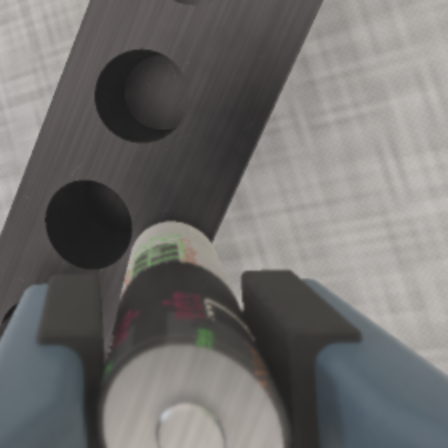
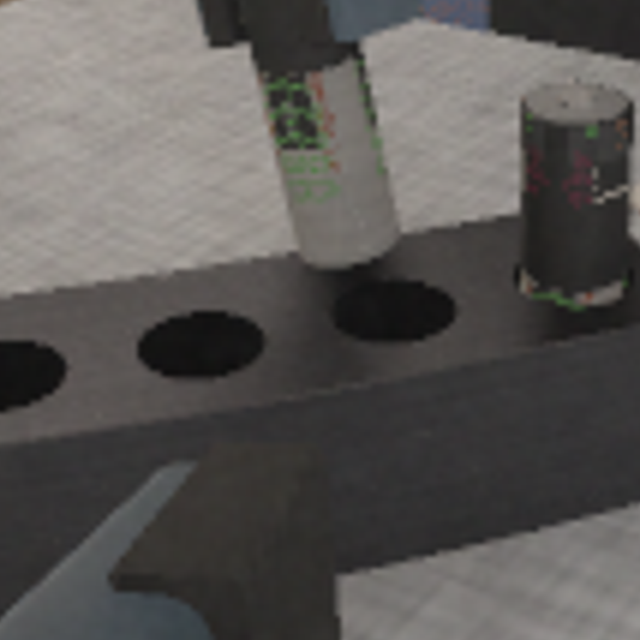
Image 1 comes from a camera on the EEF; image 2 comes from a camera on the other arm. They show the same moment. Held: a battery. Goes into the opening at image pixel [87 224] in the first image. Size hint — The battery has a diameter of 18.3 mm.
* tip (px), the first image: (173, 265)
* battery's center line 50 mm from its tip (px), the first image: (183, 366)
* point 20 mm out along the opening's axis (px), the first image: (59, 250)
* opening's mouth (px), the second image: (393, 310)
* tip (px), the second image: (350, 243)
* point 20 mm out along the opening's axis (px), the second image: (389, 202)
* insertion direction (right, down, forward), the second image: [0.03, 0.95, 0.32]
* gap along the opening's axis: 2.4 mm
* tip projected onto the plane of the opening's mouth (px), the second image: (350, 255)
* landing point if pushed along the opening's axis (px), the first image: (175, 261)

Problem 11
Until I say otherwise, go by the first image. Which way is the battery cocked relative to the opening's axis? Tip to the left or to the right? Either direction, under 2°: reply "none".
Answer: left

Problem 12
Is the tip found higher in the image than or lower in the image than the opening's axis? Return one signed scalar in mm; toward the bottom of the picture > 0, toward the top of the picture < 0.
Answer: 6.0

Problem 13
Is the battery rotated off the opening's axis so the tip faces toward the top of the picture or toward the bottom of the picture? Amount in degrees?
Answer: down, 5°

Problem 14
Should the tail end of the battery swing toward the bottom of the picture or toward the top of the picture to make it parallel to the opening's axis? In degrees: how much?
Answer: down, 5°

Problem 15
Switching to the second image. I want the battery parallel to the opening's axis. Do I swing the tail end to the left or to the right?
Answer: right

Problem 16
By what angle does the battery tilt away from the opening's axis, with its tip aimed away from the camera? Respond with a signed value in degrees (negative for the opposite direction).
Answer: -4
